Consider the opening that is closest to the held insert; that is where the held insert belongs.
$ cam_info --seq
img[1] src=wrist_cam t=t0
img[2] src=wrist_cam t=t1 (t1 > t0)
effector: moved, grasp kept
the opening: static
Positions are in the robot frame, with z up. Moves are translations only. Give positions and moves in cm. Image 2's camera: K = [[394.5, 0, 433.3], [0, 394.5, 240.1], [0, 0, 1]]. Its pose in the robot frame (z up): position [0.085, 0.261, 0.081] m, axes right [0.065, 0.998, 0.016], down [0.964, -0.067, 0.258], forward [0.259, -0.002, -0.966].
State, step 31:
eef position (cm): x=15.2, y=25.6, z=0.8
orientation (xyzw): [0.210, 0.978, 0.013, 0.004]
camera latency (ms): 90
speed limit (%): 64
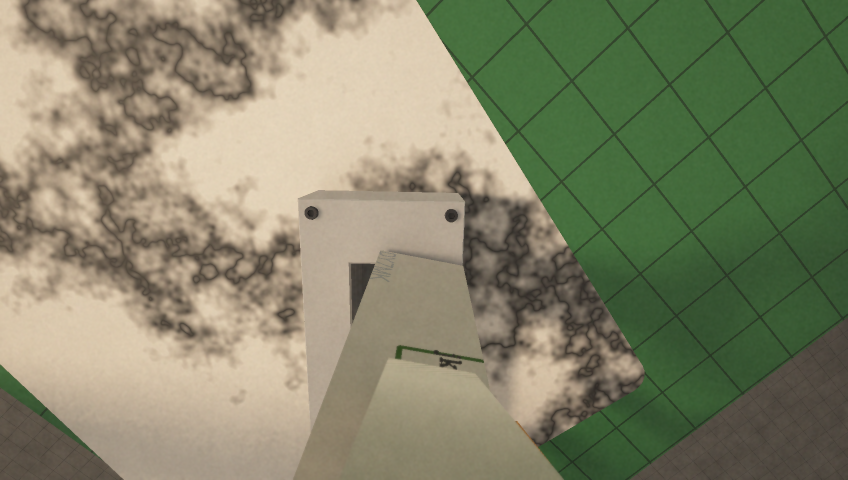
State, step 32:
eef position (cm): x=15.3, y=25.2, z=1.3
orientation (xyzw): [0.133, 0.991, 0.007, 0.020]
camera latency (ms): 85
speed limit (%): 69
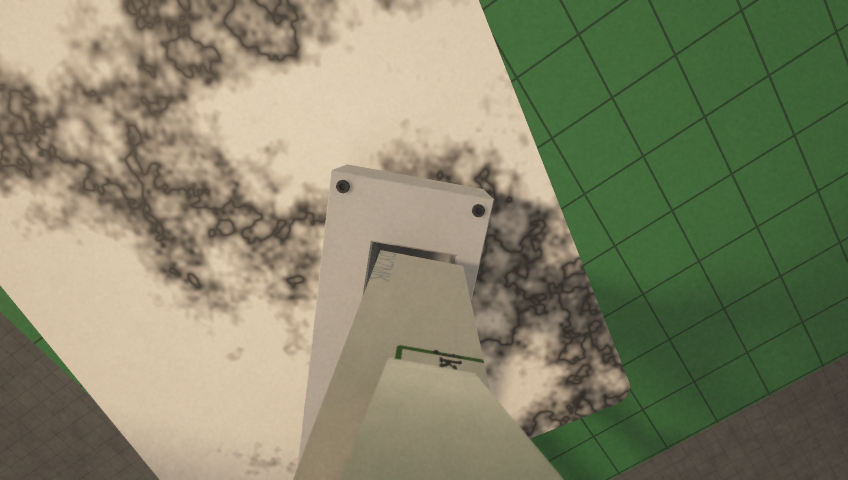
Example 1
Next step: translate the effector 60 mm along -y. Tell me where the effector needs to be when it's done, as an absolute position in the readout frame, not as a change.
x=15.3, y=19.2, z=1.3
